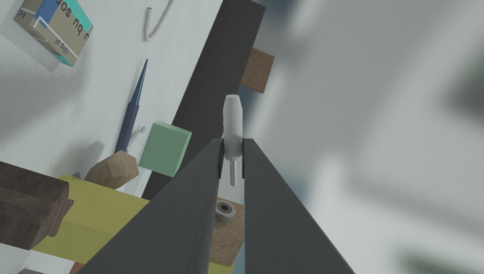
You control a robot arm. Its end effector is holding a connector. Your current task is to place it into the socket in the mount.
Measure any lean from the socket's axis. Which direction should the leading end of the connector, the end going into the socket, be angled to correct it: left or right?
left

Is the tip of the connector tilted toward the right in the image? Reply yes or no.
yes

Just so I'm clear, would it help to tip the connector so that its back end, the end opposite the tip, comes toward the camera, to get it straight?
No

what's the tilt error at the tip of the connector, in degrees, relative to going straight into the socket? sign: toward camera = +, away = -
-5°
